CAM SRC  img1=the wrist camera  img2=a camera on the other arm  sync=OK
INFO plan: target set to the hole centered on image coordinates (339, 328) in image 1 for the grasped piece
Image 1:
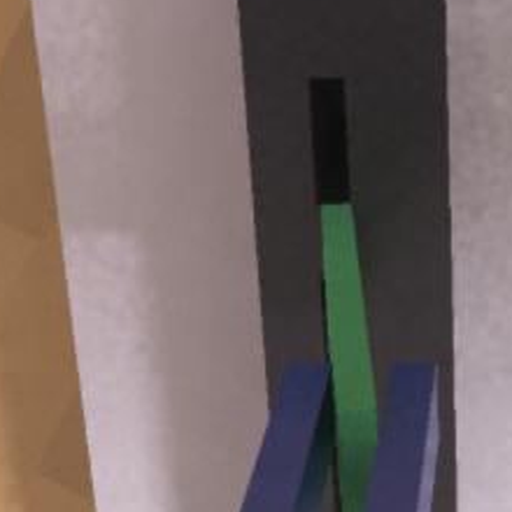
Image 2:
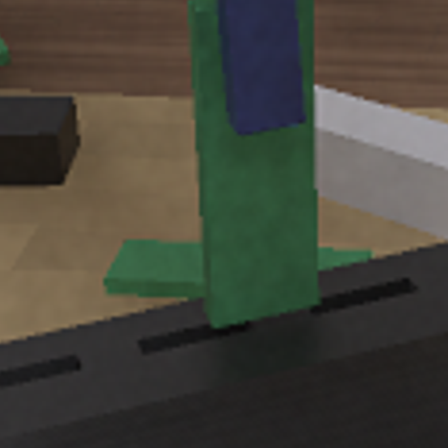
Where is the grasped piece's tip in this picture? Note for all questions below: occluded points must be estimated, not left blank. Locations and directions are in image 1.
[338, 262]
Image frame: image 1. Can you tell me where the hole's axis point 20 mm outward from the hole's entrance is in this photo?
[328, 408]
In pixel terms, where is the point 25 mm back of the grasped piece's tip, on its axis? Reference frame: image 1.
[348, 357]
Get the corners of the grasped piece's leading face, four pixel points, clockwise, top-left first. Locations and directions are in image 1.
[320, 204], [350, 203], [356, 318], [327, 320]
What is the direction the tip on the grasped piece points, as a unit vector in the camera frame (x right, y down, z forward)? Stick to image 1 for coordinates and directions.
[-0.16, -0.37, 0.92]
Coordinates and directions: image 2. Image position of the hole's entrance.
[195, 334]
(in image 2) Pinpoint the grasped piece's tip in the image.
[262, 310]
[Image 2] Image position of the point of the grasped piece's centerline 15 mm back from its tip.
[259, 222]
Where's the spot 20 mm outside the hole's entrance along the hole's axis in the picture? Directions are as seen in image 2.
[183, 209]
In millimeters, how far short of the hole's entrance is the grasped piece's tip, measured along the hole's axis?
2 mm
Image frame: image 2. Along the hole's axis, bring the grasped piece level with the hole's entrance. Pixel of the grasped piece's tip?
[263, 320]
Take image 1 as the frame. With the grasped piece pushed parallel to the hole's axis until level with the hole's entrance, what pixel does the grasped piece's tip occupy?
[339, 257]
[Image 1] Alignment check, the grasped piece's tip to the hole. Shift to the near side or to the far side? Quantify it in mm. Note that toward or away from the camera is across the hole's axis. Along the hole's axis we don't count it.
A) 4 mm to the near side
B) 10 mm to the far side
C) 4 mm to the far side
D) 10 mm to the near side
B
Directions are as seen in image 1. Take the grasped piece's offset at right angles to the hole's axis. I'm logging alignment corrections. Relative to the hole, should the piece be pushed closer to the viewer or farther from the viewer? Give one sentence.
It should be pushed farther from the viewer.
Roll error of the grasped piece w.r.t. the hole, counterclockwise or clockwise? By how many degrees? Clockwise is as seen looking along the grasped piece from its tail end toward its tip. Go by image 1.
0.0 deg
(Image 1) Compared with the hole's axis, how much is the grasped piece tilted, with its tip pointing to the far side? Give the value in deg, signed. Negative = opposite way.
1.2
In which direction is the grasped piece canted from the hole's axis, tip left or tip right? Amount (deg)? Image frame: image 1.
5.9 deg left
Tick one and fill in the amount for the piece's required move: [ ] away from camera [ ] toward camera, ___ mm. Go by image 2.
Toward camera, 2 mm
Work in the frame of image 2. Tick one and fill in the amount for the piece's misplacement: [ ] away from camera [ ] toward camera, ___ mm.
Away from camera, 2 mm
